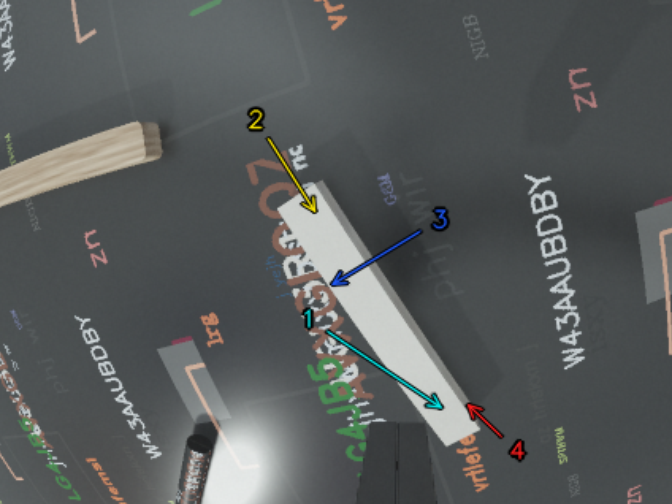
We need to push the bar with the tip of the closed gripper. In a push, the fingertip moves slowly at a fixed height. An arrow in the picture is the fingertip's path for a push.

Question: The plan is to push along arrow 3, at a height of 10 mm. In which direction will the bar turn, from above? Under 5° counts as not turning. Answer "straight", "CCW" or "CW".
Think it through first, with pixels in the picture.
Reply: The push goes from [420, 231] to [333, 284].
In the picture, it goes mostly left.
The center of mass is at [387, 323].
The push's line passes above the center of mass.
Pushing left, above the center of mass, turns it counterclockwise.
Answer: CCW
